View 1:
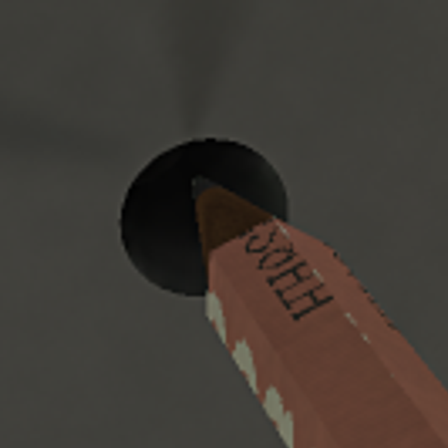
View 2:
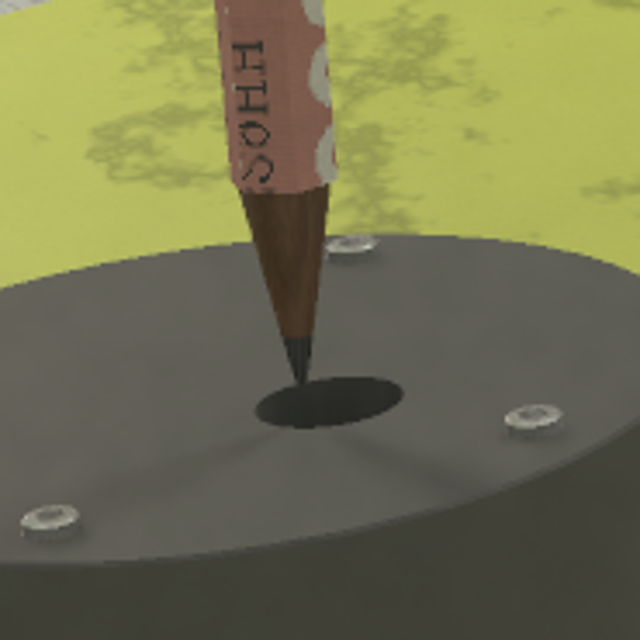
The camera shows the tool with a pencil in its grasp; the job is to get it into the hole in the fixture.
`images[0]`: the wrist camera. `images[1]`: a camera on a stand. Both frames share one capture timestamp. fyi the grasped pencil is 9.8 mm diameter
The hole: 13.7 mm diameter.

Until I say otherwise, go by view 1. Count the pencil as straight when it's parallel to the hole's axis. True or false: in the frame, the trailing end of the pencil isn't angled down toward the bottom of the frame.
False
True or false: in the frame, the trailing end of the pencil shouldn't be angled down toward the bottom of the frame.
True
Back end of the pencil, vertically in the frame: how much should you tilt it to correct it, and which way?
3.2°, up
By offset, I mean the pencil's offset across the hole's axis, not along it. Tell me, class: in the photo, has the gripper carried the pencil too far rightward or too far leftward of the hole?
It has carried it too far leftward.
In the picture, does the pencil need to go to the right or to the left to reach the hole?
It needs to go to the right.
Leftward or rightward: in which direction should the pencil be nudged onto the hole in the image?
Rightward
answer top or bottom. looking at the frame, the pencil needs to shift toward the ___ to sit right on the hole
bottom
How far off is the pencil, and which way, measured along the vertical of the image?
4.4 mm toward the top
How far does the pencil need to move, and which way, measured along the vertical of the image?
4.4 mm toward the bottom
